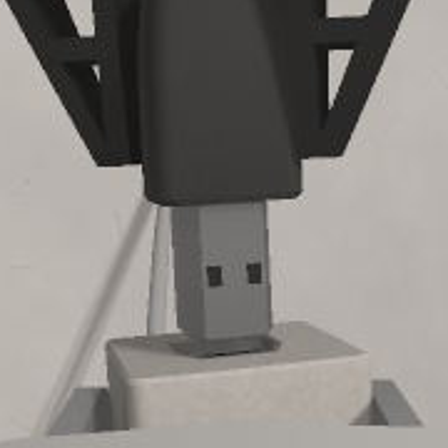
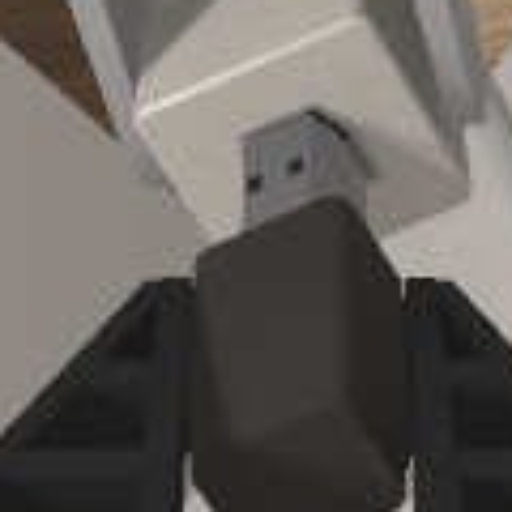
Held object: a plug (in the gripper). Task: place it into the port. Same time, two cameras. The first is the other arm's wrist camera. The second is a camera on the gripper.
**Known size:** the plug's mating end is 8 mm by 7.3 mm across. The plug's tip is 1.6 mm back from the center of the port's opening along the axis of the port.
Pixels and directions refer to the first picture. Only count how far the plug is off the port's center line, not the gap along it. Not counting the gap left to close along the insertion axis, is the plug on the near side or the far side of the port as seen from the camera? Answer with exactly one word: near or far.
near

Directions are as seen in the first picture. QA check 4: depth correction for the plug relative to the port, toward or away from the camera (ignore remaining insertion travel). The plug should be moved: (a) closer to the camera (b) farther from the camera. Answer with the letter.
b

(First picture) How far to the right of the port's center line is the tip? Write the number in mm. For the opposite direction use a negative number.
0
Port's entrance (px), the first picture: [227, 346]
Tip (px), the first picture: [227, 332]
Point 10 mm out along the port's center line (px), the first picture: [221, 238]
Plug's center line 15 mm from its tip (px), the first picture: [219, 166]
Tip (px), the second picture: [298, 159]
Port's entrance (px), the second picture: [304, 160]
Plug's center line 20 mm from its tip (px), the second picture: [298, 352]
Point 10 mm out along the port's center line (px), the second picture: [306, 251]
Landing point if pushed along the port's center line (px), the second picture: [298, 145]
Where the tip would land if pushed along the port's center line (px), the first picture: [229, 349]
